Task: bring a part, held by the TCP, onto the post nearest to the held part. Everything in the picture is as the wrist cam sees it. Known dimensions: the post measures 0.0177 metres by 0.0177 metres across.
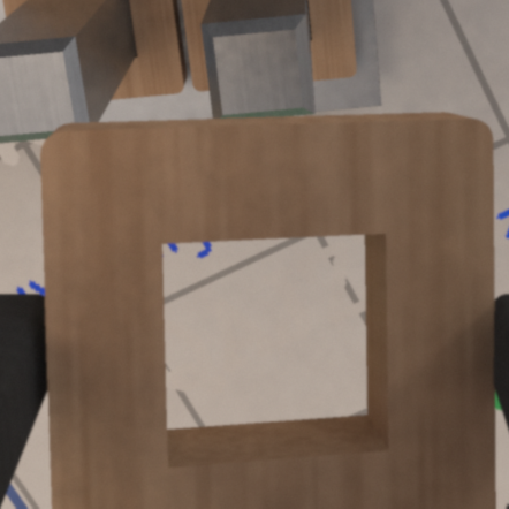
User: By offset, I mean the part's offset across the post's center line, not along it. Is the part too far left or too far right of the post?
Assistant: right
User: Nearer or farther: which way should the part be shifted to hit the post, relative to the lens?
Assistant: Farther
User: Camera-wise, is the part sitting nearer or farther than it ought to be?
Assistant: nearer
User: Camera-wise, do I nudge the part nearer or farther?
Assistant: farther
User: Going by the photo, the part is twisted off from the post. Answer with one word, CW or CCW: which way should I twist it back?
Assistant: CCW
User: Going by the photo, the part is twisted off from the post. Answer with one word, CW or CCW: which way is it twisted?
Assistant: CW
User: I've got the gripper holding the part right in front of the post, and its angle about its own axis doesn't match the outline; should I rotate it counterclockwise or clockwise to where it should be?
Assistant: Rotate it 6° counterclockwise.
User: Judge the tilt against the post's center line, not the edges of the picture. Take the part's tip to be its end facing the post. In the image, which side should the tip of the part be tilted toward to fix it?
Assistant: Right
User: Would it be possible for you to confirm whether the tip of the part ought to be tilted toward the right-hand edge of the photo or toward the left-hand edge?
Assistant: It ought to be tilted toward the right-hand edge.
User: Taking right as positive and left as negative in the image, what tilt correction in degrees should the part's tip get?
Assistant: 7°
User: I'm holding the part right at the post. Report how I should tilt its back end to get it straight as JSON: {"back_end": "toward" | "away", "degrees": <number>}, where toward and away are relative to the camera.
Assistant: {"back_end": "away", "degrees": 15}
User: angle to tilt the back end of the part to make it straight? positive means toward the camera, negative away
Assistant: -15°
